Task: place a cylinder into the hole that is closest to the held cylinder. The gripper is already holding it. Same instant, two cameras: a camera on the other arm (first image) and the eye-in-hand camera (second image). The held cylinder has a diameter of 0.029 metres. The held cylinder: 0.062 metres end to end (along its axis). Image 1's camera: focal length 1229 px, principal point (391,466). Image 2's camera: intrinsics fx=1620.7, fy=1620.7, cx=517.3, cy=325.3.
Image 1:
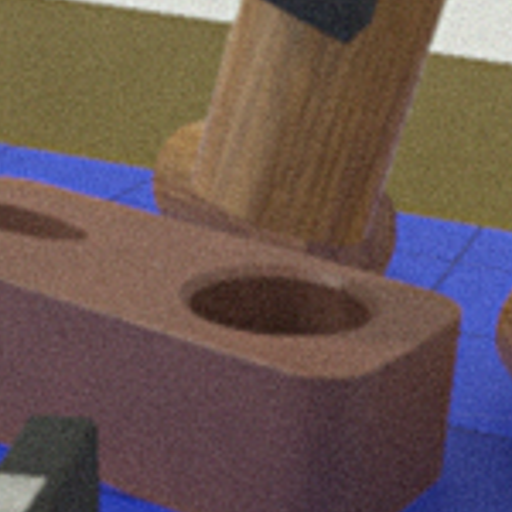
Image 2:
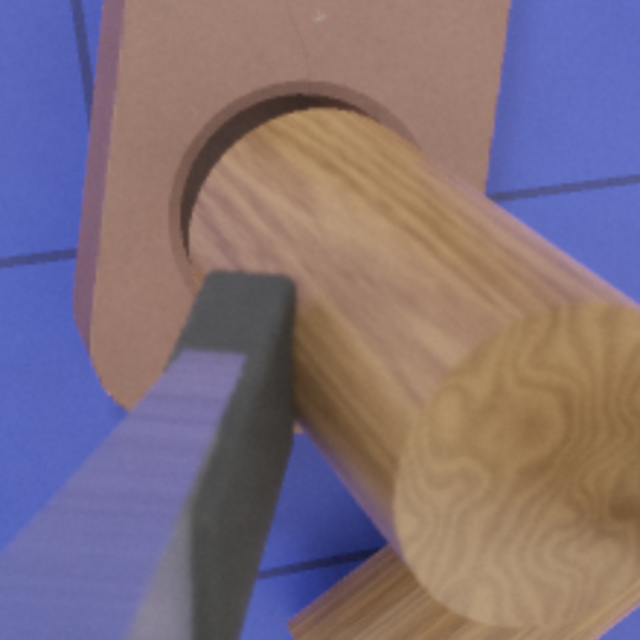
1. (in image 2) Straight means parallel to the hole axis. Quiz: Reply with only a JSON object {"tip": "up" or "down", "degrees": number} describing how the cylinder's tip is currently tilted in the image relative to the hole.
{"tip": "up", "degrees": 12}
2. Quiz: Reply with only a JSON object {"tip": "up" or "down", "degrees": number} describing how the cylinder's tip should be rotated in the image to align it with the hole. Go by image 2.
{"tip": "down", "degrees": 12}
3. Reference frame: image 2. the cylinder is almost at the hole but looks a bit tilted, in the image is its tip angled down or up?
its tip is angled up.
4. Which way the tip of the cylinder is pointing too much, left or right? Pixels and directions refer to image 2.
It points too much to the left.
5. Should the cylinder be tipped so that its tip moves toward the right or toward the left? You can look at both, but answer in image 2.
Its tip should move toward the right.
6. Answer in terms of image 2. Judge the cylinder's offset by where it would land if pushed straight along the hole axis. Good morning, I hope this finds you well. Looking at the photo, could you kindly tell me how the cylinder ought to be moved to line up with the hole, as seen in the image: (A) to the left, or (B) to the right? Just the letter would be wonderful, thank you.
B
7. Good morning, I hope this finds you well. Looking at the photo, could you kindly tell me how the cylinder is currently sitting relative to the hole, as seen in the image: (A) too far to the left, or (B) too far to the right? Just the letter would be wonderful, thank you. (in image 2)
A
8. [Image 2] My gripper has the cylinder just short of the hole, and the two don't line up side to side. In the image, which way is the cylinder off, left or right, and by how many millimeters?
Left, 2 mm
